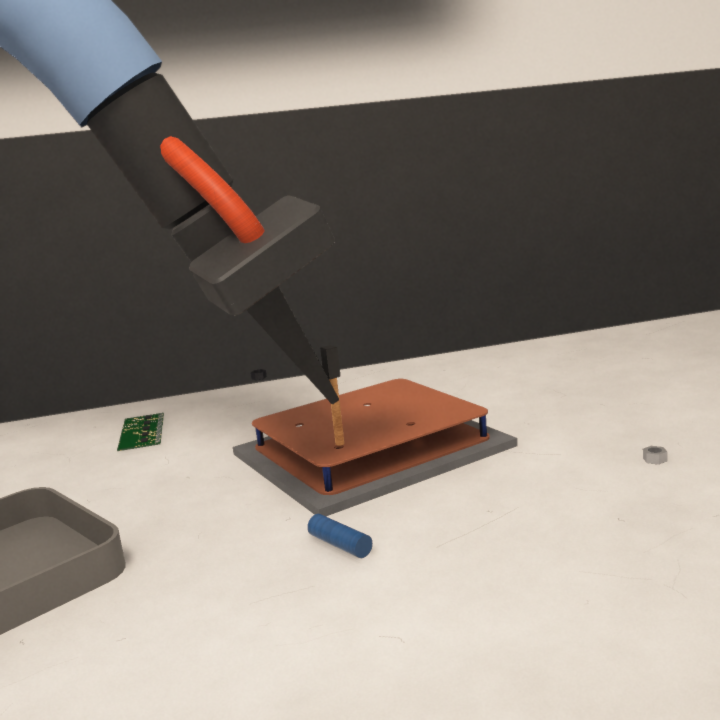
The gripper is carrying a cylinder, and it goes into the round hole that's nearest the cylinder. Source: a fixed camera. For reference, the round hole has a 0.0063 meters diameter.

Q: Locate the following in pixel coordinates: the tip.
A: (339, 443)

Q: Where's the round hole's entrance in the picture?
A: (338, 446)

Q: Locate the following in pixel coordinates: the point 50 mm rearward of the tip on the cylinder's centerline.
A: (331, 368)

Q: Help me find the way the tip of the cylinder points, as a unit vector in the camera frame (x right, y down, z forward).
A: [0.10, 0.96, 0.27]

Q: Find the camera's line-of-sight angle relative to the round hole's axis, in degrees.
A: 68 deg

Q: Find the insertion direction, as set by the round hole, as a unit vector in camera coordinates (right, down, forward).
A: [0.10, 0.96, 0.27]

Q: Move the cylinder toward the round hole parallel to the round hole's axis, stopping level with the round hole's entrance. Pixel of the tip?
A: (340, 446)

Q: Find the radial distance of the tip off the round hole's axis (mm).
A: 1 mm
